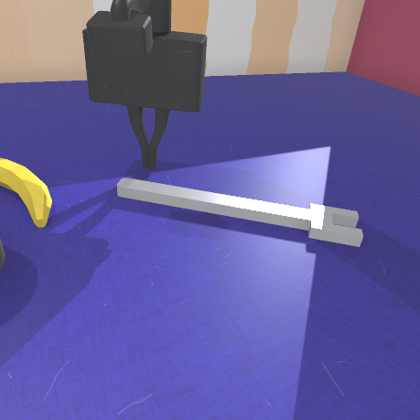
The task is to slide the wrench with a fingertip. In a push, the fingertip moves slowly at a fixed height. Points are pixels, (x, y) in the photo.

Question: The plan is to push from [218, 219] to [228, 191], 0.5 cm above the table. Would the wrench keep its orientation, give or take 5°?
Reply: No.
